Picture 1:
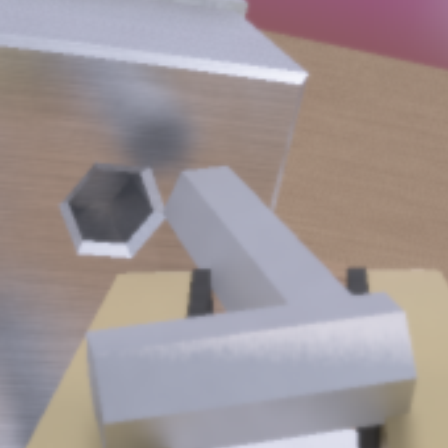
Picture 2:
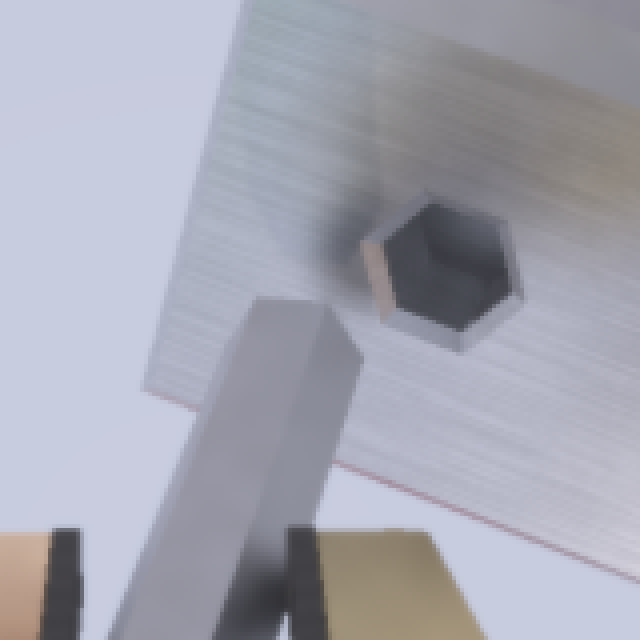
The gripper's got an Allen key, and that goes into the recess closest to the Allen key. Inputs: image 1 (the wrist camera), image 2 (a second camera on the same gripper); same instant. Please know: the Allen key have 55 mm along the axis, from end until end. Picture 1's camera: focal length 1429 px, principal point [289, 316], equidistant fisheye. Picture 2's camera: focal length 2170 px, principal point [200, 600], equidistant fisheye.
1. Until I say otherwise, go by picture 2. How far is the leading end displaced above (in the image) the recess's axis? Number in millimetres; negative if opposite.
-3.2
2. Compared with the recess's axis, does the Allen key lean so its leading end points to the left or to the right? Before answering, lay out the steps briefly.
Leading end at [295, 347]
20 mm back along its center line: [233, 520]
If it were straight, that would be at [203, 470]
The difference has a component of 29.4 px to the right
At about 15.72 px/mm, that's 29.4 / 15.72 = 1.9 mm
Its back end leans asin(1.9 / 20) = 5° that way, so its leading end points to the left
So: left
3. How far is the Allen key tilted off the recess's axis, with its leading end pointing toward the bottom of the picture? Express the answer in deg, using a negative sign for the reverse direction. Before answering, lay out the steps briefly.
Leading end at [295, 347]
20 mm back along its center line: [233, 520]
If it were straight, that would be at [203, 470]
The difference has a component of 49.1 px toward the bottom of the picture
At about 14.56 px/mm, that's 49.1 / 14.56 = 3.4 mm
Its back end leans asin(3.4 / 20) = 10° that way, so its leading end points toward the top of the picture
So: -10
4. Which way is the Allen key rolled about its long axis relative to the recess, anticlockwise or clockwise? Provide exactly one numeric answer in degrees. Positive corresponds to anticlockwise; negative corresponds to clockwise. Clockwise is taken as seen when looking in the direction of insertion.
+15
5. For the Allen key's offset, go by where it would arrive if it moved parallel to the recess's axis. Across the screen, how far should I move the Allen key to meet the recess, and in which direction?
8.2 mm to the right
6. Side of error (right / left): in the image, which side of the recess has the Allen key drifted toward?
Left
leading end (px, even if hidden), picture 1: [206, 206]
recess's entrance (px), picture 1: [113, 211]
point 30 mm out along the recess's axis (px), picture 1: [186, 334]
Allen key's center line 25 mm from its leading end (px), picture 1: [258, 270]
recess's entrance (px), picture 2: [443, 273]
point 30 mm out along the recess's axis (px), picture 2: [330, 446]
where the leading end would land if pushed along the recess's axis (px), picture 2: [331, 300]
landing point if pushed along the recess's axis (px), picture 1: [183, 174]
